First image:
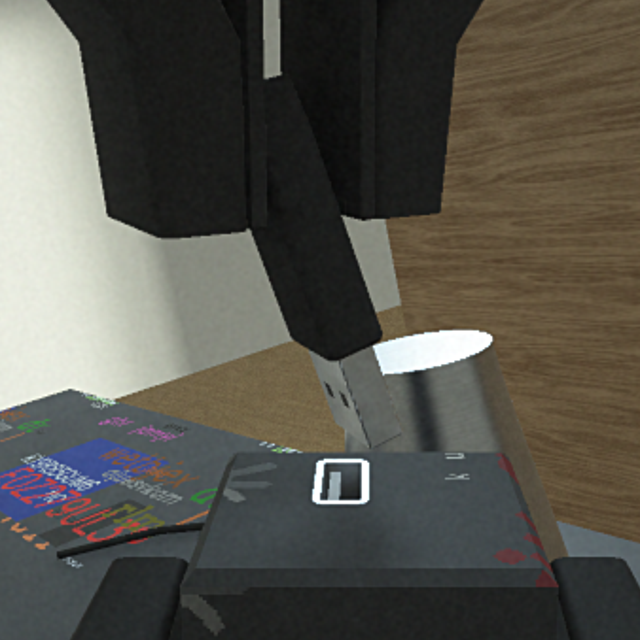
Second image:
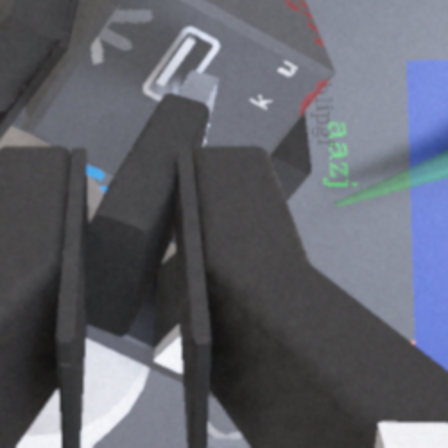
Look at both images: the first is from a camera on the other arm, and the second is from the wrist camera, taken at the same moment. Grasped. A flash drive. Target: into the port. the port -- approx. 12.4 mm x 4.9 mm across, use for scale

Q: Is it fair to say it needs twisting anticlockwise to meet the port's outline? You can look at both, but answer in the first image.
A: No
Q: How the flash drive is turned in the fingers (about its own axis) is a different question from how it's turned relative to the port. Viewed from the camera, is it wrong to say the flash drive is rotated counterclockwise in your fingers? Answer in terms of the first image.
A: Yes
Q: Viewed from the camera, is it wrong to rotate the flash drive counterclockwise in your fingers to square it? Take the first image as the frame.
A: No
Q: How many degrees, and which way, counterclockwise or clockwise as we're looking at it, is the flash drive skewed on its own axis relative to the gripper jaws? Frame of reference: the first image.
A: 10 degrees clockwise
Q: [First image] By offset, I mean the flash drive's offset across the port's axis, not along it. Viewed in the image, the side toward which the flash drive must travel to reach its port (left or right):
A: Left
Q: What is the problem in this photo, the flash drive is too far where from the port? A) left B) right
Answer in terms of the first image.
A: B
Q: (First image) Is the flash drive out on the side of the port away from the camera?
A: No
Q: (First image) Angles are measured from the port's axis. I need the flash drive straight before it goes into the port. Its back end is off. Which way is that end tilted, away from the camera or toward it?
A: Toward the camera.
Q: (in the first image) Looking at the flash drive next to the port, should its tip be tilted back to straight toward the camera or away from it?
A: Its tip should be tilted back toward the camera.
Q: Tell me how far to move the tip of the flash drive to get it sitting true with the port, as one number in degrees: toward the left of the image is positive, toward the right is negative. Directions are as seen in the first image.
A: 19°
